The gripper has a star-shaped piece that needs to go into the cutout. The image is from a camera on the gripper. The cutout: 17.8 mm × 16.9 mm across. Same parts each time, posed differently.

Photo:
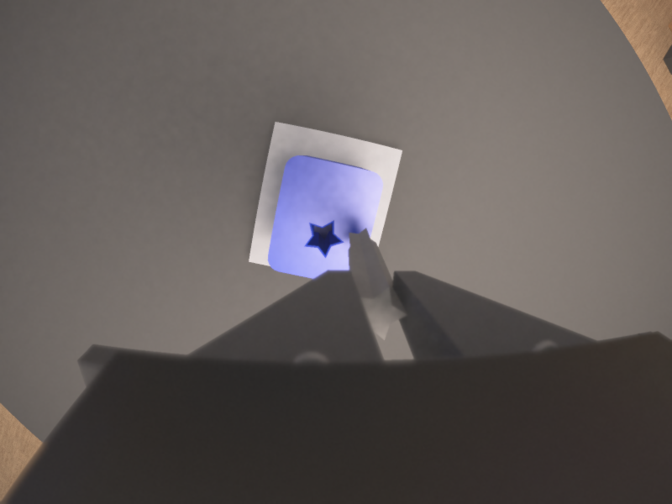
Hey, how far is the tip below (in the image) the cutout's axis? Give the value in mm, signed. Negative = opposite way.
-0.2

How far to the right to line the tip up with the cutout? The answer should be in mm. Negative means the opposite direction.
-18.1

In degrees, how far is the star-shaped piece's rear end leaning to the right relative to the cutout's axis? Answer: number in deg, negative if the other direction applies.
-4
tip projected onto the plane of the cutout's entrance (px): (358,237)

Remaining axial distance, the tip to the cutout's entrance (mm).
Can't tell exactly from nearly end-on: about 6 to 25 mm. A side view would help.

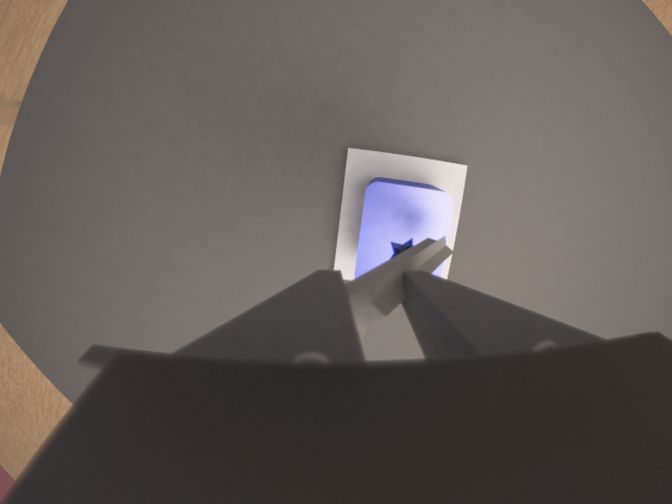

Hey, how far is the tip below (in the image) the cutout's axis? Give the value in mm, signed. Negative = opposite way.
-11.5

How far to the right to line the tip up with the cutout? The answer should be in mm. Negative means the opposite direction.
-14.6

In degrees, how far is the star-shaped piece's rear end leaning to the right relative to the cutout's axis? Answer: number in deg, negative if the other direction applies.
-22
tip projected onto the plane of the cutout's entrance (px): (430,235)
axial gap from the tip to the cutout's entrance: 30.1 mm

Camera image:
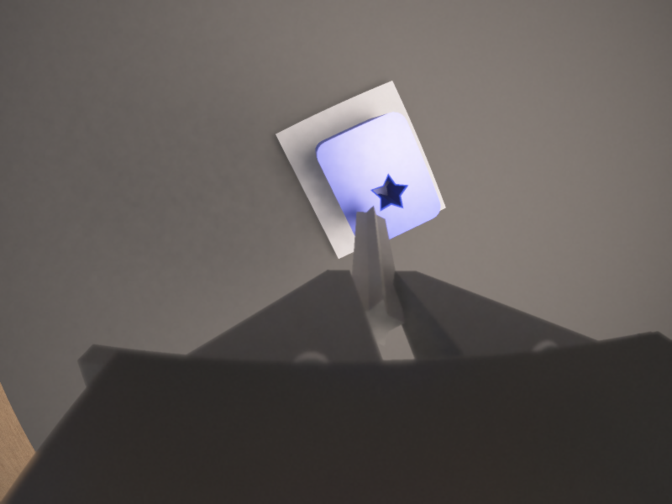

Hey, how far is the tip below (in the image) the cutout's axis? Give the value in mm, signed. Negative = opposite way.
10.1

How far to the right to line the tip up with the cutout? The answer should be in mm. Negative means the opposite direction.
13.1

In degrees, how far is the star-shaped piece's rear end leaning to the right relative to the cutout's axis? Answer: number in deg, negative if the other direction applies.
-8
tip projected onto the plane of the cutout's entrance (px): (364,212)
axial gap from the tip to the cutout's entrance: 15.4 mm

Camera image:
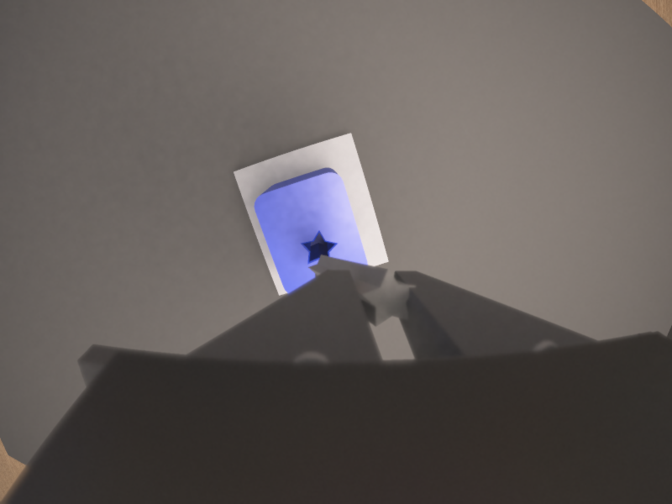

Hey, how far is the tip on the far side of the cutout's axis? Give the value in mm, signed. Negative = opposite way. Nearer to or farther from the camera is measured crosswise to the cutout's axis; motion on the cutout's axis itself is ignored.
3.6

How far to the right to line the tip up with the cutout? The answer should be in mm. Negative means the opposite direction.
-1.4

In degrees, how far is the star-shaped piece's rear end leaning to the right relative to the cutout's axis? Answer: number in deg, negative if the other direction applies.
10
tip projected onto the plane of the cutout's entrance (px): (321,255)
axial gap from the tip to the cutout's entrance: 24.8 mm

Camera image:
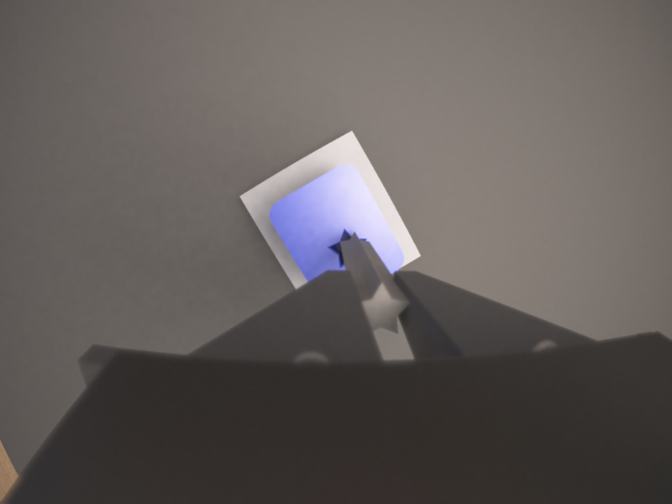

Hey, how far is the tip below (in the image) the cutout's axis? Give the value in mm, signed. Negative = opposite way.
-2.3

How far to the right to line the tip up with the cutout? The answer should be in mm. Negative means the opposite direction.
-2.4

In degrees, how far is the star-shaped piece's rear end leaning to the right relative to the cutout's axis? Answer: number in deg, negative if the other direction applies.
-2
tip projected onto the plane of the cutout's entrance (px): (353,244)

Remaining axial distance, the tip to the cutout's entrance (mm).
Can't tell exactly from nearly end-on: about 2 to 21 mm. A side view would help.
